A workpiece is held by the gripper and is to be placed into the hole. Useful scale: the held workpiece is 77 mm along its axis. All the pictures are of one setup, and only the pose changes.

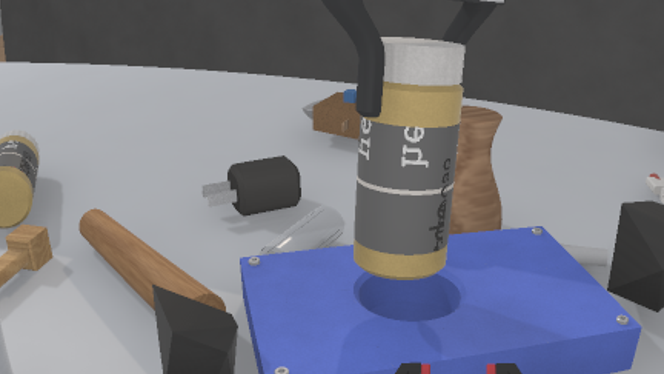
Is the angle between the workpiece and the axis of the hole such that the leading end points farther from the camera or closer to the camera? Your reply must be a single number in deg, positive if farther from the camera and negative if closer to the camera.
-7
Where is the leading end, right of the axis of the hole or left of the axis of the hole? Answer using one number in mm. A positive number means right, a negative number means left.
-4.4
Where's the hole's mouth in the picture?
(410, 289)
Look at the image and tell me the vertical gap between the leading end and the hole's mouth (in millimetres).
16.4 mm

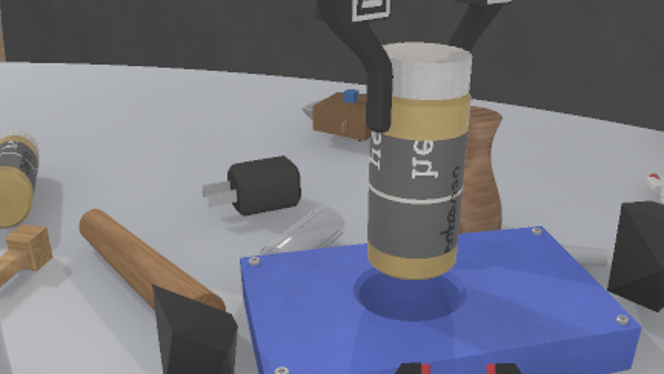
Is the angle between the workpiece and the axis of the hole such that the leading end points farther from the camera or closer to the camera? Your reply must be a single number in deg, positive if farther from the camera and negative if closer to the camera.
0
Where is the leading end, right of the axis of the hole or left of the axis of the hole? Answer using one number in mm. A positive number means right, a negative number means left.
0.0
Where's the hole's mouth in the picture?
(410, 289)
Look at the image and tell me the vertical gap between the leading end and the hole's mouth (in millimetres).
12.5 mm

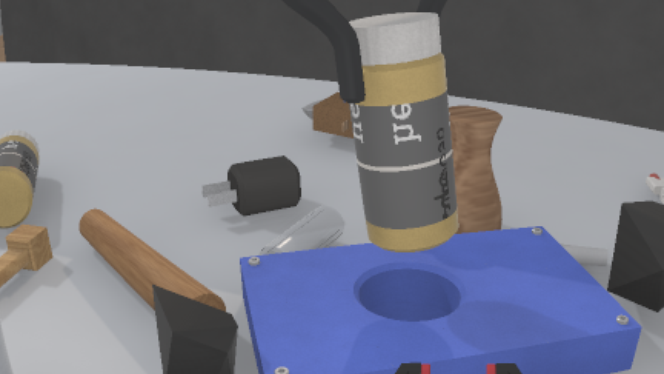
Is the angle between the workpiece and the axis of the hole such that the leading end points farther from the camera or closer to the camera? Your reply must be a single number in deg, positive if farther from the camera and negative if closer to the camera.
-2
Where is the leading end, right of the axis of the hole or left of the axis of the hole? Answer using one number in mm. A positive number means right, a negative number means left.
0.3
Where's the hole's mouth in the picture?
(410, 289)
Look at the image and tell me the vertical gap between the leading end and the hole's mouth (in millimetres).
23.3 mm

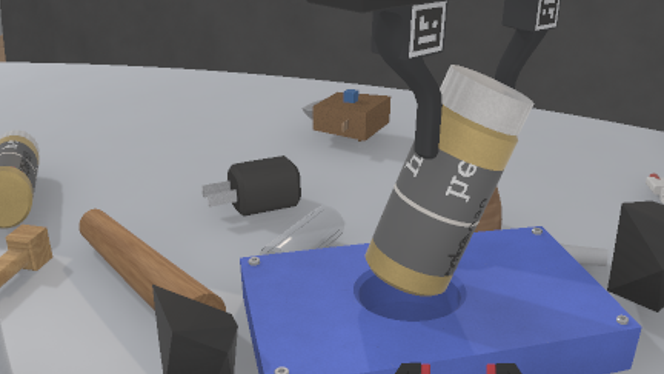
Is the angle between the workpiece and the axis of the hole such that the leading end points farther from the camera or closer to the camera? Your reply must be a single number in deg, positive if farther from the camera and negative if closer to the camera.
-5
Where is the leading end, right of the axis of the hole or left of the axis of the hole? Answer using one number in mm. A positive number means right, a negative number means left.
-2.4
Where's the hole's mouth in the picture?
(410, 289)
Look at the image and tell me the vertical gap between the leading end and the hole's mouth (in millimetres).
6.4 mm

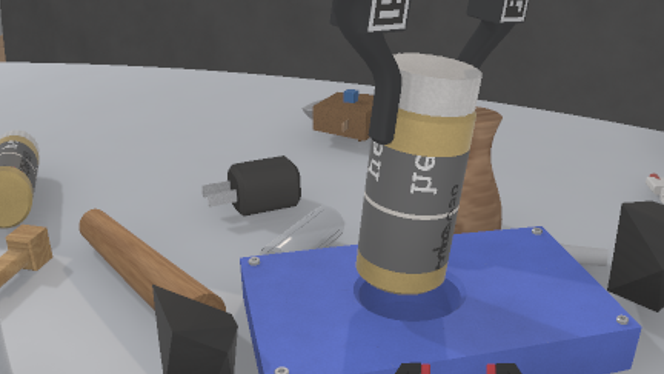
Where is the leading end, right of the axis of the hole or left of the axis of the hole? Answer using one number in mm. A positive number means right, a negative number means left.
-3.9
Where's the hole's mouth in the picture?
(410, 289)
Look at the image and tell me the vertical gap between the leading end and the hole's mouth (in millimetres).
9.7 mm

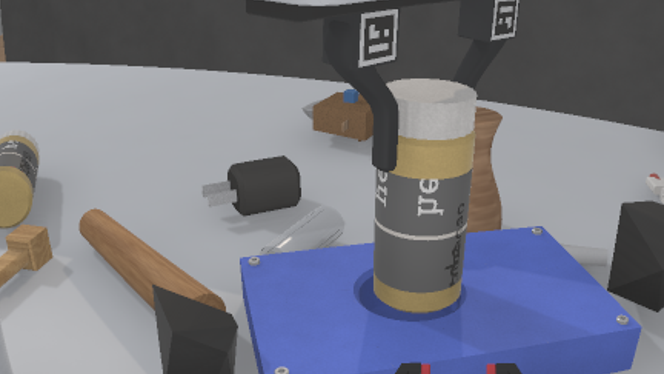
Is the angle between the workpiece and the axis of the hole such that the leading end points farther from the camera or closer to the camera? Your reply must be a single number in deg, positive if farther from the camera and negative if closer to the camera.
0
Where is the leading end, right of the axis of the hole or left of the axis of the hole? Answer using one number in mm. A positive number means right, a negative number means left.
2.6
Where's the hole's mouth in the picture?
(410, 289)
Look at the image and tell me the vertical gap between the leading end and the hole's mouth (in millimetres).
0.2 mm

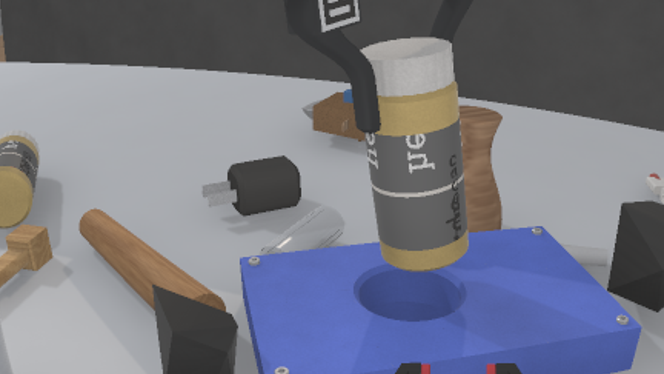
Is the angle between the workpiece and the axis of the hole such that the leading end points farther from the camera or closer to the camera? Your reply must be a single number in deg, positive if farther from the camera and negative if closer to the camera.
1
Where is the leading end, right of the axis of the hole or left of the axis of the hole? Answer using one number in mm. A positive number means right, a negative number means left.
4.9
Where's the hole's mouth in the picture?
(410, 289)
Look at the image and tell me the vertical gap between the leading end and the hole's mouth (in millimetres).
13.5 mm

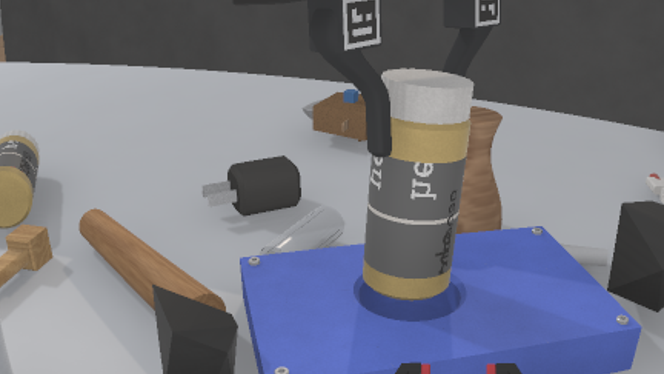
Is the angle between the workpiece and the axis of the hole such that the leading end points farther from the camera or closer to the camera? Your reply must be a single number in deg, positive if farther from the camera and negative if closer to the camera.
-3
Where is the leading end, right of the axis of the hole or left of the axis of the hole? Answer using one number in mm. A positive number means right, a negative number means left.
-1.8
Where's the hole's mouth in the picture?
(410, 289)
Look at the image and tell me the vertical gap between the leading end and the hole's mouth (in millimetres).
2.5 mm
